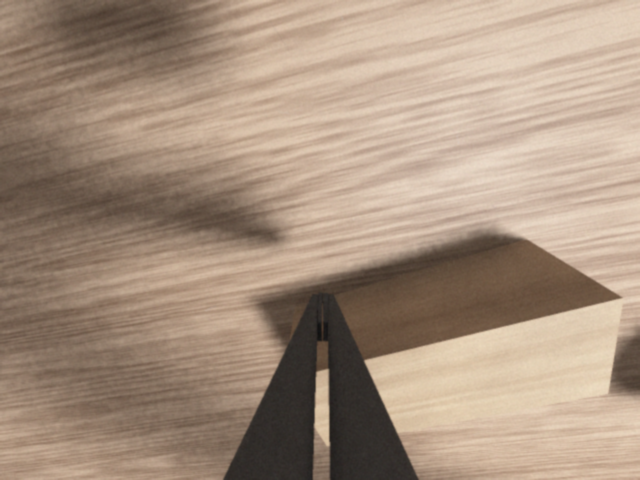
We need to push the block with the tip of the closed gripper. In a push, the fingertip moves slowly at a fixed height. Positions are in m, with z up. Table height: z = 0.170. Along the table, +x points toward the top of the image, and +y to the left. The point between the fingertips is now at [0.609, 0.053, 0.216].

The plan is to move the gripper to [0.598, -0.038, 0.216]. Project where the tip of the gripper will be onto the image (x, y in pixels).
[538, 325]

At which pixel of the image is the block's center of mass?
[426, 343]

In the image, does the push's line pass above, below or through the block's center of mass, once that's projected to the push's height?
Above it

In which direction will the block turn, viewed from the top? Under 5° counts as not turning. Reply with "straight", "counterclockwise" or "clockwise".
clockwise
